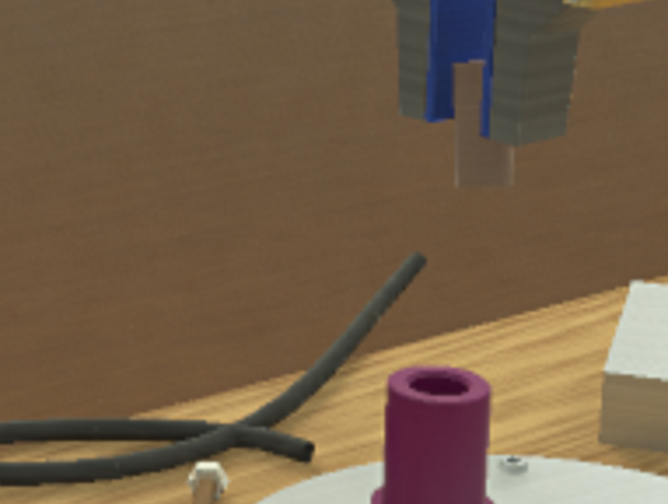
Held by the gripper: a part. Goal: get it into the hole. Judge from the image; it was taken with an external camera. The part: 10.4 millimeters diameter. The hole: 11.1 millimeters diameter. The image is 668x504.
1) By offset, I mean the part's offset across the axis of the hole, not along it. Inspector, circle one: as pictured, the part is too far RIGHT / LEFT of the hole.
Right
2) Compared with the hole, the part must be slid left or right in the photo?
Left
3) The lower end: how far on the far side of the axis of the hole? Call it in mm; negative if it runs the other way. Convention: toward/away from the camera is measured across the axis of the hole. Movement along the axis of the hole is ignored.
+9.7
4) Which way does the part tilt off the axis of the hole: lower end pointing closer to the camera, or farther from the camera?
closer
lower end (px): (483, 186)
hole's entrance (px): (439, 383)
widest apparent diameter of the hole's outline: 60 px
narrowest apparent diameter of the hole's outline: 22 px
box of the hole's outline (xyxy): [409, 372, 469, 394]
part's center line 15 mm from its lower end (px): (482, 105)
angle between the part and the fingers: 14°
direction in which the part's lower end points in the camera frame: [0.02, 1.00, 0.00]
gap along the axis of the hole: 36.0 mm
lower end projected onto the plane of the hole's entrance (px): (474, 367)
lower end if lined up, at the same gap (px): (448, 198)
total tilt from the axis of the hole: 14°
